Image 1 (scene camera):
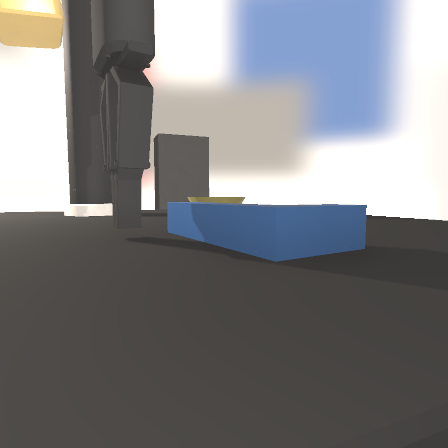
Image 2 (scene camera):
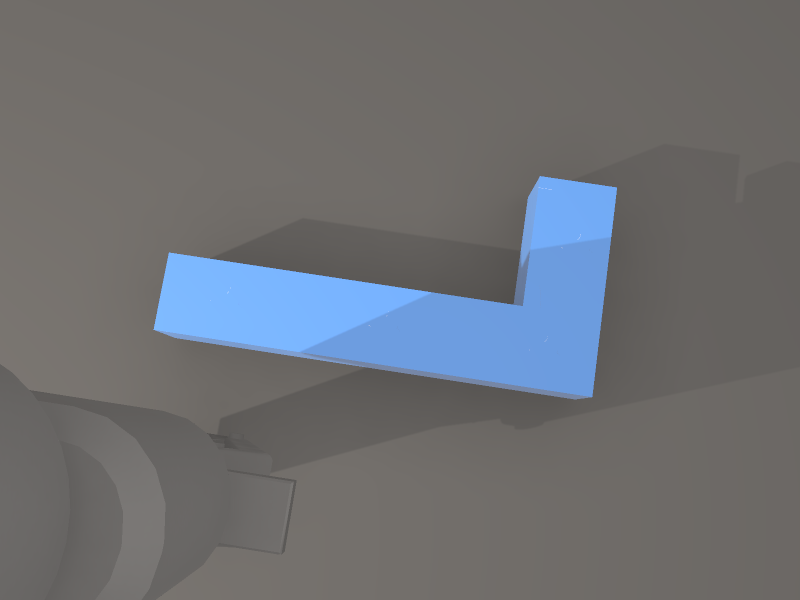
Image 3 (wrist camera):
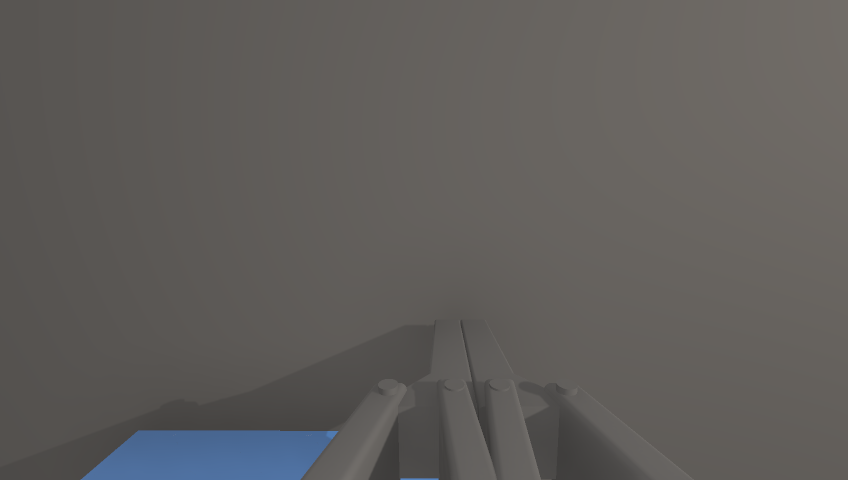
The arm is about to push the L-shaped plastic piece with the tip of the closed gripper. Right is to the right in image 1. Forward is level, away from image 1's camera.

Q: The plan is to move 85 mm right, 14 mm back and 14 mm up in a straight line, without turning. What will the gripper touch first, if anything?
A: The L-shaped plastic piece
